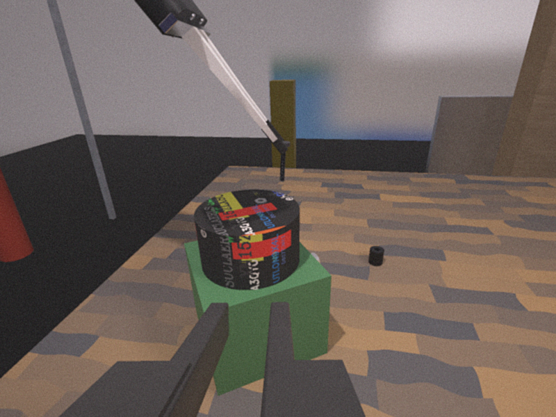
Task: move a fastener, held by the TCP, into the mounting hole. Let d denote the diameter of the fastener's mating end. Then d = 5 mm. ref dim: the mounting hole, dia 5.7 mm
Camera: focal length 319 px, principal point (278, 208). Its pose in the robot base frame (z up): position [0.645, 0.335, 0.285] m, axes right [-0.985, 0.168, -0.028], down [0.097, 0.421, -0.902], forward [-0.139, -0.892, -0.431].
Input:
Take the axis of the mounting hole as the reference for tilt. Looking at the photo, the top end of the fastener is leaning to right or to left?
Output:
right
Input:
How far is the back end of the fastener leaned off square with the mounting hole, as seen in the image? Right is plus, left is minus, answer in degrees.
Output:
4°
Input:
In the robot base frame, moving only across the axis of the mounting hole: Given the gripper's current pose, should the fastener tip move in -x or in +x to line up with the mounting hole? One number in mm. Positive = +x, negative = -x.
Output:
21.6
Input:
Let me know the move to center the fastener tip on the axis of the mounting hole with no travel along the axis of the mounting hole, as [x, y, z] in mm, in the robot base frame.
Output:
[21.6, -0.4, 0.0]
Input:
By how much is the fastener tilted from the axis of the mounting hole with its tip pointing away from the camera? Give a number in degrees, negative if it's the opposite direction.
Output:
-2
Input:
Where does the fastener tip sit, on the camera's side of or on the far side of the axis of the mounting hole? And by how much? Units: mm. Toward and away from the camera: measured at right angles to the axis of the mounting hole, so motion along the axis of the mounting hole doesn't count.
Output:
Can't tell exactly from this view: probably between 3.0 mm to the camera's side and 8.0 mm to the far side. A closer look or another angle would help.
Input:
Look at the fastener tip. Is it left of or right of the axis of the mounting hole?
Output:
right
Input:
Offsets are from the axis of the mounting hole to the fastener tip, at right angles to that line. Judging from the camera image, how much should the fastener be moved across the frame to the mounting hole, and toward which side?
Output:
21.4 mm toward the left
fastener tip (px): (281, 181)
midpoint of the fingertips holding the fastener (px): (284, 149)
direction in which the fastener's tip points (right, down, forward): [-0.04, 0.92, 0.39]
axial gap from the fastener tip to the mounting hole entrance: 18.4 mm
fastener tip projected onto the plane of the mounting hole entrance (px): (282, 198)
